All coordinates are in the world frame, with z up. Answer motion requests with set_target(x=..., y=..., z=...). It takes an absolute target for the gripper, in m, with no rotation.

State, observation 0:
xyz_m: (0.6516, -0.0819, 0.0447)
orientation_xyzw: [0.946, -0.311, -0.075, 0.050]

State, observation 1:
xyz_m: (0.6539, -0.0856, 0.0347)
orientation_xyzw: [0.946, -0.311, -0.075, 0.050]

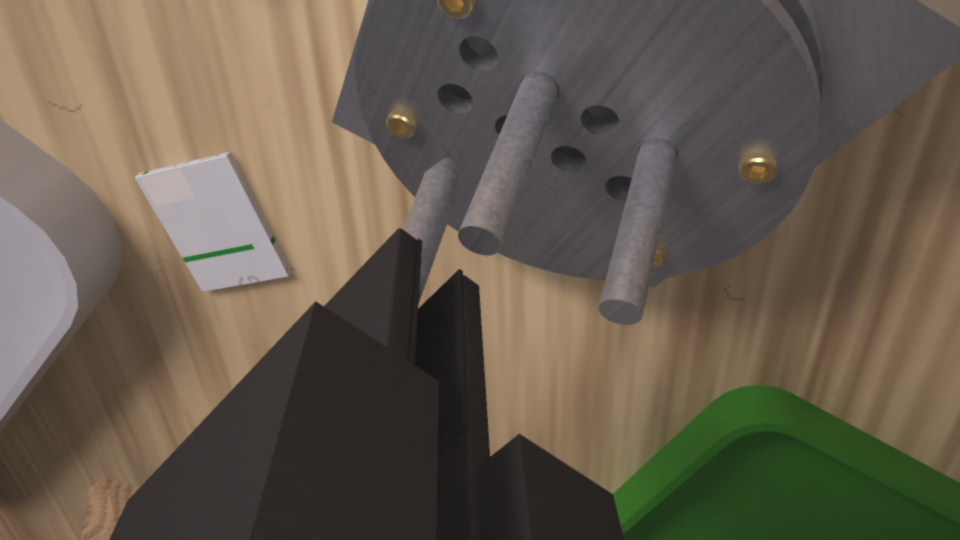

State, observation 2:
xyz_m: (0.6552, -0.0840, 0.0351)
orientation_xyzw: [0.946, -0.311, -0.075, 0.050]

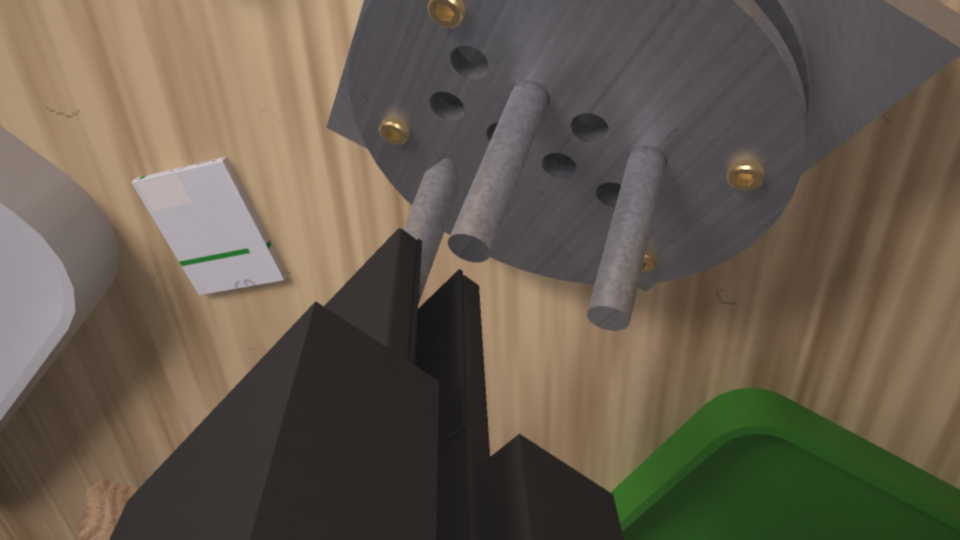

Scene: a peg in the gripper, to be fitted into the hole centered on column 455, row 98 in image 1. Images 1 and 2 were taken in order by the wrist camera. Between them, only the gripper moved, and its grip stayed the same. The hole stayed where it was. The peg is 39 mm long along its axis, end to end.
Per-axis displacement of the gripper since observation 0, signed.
(0.0036, -0.0021, -0.0096)

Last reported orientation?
[0.946, -0.311, -0.075, 0.050]
